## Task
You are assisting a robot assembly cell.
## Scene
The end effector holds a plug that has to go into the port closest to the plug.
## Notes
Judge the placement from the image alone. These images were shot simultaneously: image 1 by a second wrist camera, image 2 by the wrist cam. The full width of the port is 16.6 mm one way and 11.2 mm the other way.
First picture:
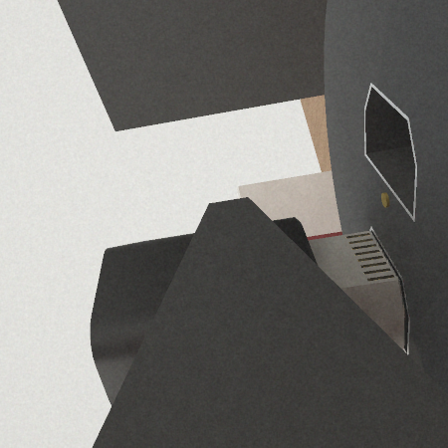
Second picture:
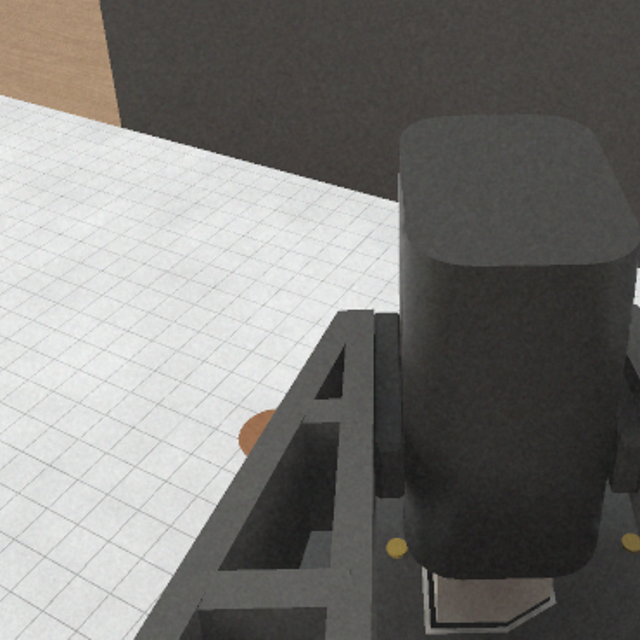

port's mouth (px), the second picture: (483, 547)
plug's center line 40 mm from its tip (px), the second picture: (508, 192)
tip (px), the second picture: (485, 546)
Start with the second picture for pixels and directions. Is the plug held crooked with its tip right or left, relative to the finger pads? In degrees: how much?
0 deg
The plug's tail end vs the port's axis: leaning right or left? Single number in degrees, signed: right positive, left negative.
0
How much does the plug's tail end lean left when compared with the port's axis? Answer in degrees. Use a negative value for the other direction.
0
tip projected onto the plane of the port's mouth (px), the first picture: (385, 281)
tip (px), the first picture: (384, 281)
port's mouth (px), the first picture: (385, 283)
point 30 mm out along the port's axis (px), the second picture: (498, 301)
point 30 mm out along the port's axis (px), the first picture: (184, 313)
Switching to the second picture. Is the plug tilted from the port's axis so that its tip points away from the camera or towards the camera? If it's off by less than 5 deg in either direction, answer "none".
none
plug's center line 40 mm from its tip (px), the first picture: (118, 321)
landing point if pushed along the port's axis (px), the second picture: (485, 547)
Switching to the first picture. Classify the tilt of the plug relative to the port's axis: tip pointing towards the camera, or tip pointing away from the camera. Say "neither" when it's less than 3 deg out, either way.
neither
